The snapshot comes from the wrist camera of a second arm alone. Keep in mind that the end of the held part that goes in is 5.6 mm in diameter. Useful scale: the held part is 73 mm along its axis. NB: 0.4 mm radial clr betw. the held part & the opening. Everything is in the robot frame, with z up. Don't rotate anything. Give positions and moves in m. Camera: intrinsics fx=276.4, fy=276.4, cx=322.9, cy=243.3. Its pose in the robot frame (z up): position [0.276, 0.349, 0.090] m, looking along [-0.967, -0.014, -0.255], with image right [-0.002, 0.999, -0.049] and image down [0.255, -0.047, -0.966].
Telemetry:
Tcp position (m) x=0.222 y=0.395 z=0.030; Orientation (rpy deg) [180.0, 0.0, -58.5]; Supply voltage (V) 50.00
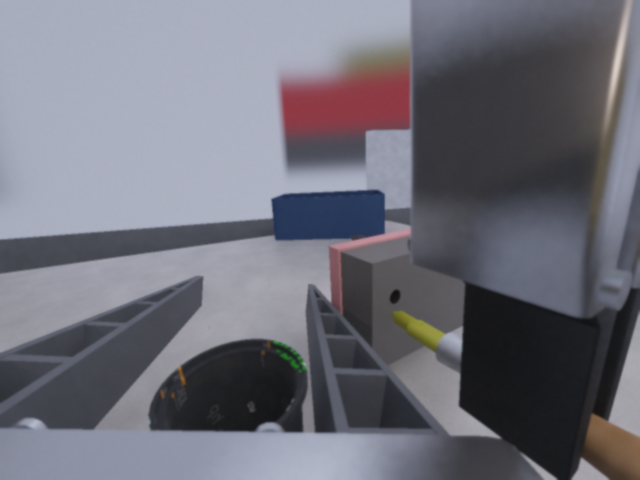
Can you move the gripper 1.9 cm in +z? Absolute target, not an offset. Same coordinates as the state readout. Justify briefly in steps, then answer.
Now at x=0.222 y=0.395 z=0.030
Move by x=0.000 y=0.000 z=0.019
x: 0.222 + 0.000 = 0.222
y: 0.395 + 0.000 = 0.395
z: 0.030 + 0.019 = 0.049
=> x=0.222 y=0.395 z=0.049
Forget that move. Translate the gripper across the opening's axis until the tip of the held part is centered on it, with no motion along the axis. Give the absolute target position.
x=0.220 y=0.398 z=0.035
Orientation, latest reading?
[180.0, 0.0, -58.5]
